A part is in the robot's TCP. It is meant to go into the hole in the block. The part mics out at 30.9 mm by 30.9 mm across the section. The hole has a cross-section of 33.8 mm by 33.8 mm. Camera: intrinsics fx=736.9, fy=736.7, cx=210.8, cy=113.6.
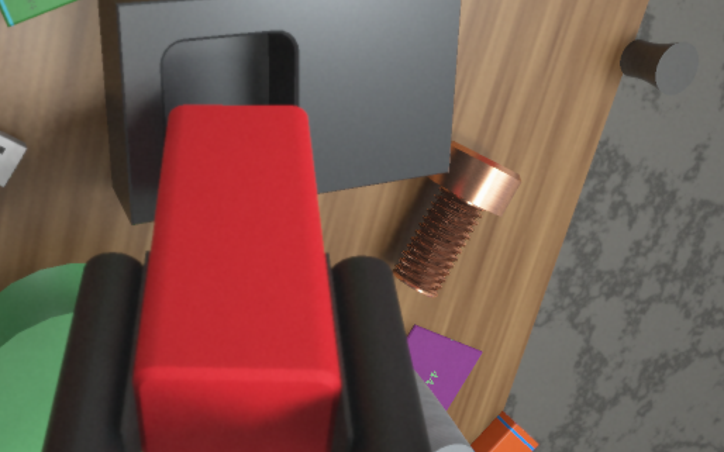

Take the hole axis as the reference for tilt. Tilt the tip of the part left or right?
Left
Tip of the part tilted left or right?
Right
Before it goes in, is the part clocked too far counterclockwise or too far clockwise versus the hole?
counterclockwise
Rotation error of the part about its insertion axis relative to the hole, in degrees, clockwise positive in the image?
-2
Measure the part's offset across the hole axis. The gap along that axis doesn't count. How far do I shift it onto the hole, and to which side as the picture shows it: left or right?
3 mm to the right
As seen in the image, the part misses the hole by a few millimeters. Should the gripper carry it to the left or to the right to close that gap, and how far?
To the right, 3 mm
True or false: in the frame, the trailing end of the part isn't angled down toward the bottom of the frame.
False
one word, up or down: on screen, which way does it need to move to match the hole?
up
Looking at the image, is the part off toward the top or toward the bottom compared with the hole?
It's off toward the bottom of the image.
